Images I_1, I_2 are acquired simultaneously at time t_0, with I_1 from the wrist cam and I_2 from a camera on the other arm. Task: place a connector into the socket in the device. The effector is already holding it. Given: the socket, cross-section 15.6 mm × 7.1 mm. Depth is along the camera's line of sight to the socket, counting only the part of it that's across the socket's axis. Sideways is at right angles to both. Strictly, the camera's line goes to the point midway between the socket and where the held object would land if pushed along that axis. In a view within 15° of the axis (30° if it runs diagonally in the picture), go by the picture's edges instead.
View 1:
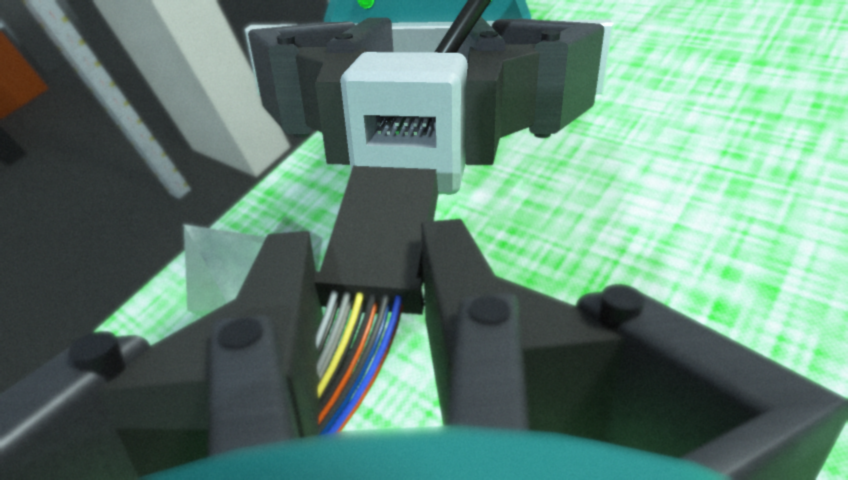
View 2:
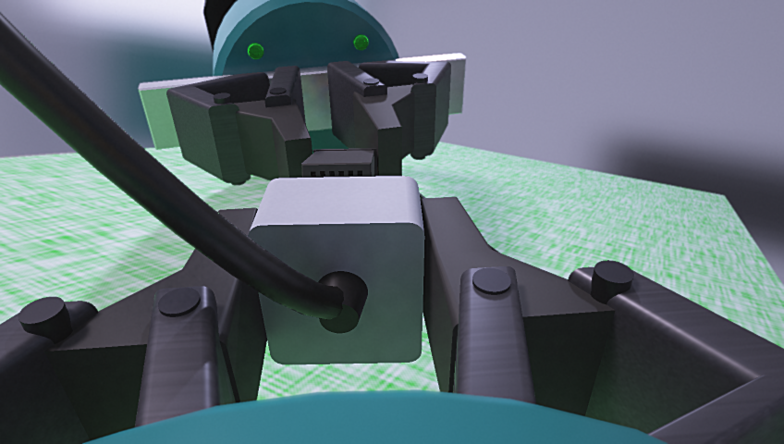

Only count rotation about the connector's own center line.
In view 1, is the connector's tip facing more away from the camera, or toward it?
away
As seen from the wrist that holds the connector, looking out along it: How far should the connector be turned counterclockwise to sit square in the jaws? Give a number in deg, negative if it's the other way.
-5
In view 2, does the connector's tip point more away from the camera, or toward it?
toward
